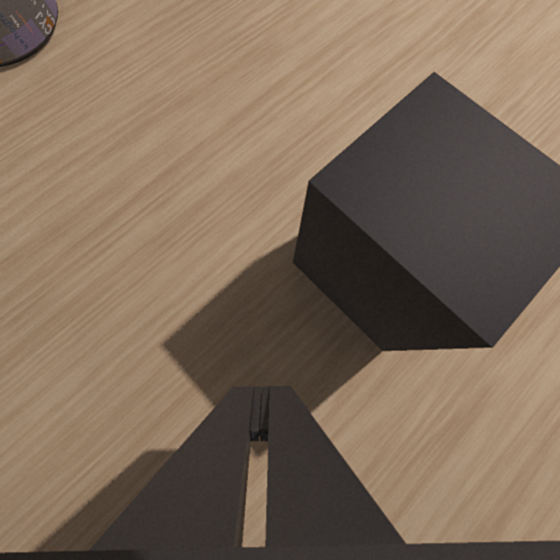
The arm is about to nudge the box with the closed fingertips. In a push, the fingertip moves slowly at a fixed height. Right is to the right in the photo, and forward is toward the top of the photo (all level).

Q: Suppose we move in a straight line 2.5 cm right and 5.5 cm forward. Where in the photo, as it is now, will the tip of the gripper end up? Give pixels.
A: [337, 225]

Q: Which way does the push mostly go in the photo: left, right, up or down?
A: up

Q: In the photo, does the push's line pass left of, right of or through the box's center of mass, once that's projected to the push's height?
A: Left of it

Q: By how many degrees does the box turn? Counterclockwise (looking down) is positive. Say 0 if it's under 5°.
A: -11

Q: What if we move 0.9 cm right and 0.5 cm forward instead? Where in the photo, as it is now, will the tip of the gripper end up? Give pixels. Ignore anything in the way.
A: [290, 374]

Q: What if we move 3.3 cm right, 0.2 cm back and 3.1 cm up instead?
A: [419, 418]

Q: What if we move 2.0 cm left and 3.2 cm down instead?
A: [216, 382]

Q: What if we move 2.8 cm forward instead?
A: [263, 298]
